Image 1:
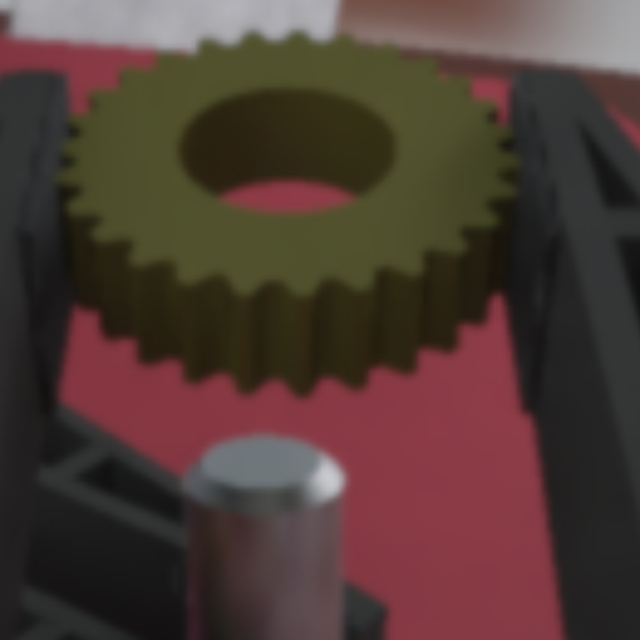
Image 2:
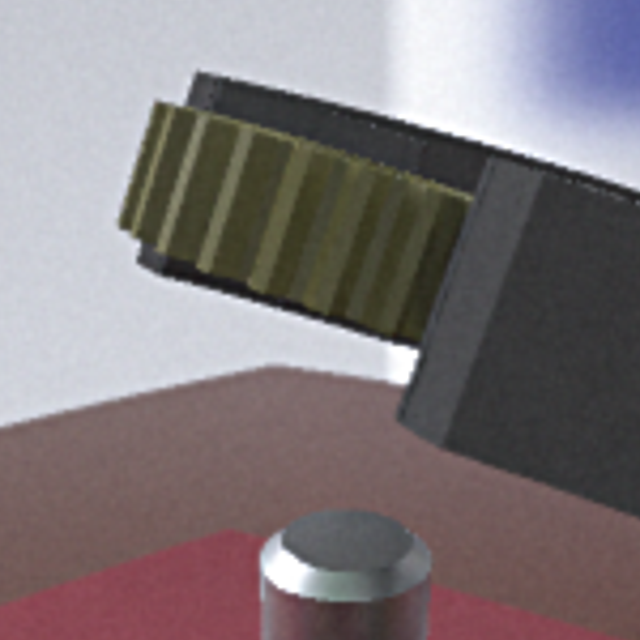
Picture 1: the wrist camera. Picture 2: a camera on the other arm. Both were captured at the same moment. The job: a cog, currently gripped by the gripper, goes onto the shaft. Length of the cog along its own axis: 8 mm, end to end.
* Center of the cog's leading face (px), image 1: [287, 243]
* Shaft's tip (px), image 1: [262, 461]
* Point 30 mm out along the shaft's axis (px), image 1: [255, 46]
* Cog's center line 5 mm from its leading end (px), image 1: [287, 183]
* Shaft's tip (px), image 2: [346, 539]
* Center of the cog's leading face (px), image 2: [351, 290]
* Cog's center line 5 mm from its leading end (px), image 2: [377, 215]
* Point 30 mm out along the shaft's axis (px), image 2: [356, 90]
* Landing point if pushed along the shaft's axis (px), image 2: [346, 522]
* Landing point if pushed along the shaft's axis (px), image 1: [290, 468]
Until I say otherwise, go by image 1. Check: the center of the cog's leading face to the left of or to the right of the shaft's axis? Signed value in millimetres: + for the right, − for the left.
2
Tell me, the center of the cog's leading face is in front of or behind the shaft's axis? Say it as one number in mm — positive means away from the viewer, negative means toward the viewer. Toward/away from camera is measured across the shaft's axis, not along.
-1
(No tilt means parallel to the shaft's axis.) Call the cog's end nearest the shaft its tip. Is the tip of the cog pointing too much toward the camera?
No
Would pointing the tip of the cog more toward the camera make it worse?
No
